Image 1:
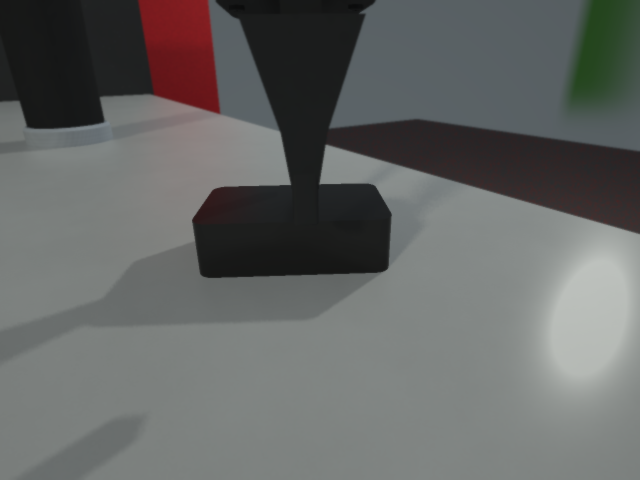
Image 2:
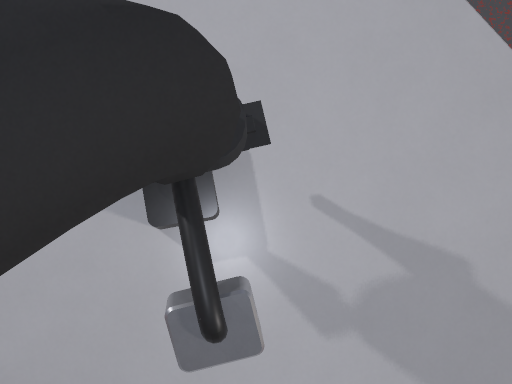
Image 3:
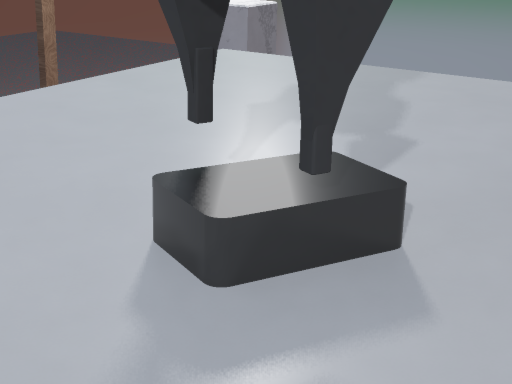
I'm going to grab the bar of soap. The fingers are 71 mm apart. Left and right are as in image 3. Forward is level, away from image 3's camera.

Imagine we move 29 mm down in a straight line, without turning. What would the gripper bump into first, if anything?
The bar of soap
